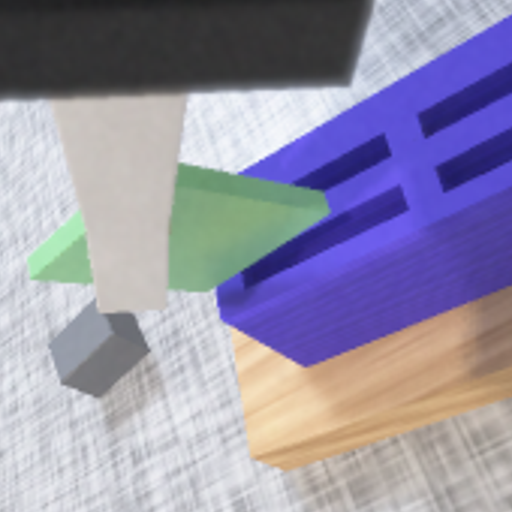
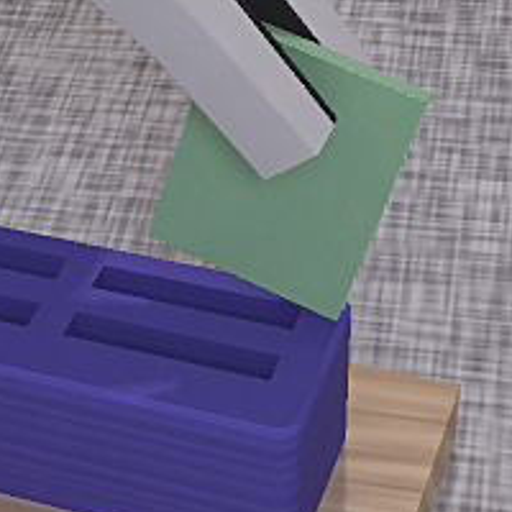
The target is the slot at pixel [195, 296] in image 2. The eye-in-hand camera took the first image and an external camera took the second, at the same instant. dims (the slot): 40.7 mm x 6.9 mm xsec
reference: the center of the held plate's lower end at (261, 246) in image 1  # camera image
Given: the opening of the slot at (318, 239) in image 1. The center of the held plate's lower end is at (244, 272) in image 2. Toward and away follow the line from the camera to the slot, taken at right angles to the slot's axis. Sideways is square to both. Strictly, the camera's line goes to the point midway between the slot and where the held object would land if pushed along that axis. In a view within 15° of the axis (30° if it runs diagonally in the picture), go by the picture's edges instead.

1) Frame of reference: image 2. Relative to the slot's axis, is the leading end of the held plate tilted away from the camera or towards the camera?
Towards

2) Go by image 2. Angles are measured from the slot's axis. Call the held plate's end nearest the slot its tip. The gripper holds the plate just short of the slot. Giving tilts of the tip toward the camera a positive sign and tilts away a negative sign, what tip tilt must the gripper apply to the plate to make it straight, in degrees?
-7.3°

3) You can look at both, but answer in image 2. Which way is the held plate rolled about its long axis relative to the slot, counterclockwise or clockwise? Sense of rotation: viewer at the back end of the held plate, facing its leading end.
Clockwise

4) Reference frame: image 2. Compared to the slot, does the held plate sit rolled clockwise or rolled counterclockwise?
Clockwise

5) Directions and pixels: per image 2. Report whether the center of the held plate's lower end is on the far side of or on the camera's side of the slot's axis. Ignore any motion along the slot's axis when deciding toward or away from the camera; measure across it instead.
Camera's side

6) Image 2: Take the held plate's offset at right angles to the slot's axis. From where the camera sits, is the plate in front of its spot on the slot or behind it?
in front

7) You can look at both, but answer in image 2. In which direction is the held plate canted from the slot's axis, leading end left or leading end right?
Left
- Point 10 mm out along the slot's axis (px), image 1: (294, 220)
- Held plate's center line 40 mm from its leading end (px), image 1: (112, 226)
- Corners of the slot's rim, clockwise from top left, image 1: (240, 264), (400, 183), (408, 210), (244, 290)
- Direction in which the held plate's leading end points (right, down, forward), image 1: [0.77, 0.04, 0.63]
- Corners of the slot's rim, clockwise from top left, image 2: (103, 265), (303, 306), (293, 330), (90, 287)
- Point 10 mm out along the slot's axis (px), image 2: (194, 256)
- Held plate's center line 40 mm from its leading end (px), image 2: (313, 89)
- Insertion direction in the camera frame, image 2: [0.08, 0.76, 0.65]
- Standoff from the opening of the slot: 8.0 mm
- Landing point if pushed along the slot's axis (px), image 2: (245, 305)
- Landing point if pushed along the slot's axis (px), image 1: (281, 260)

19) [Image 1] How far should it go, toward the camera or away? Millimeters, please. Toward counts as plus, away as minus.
+4.8 mm

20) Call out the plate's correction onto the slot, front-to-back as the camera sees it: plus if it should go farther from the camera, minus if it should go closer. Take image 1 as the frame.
-4.8 mm
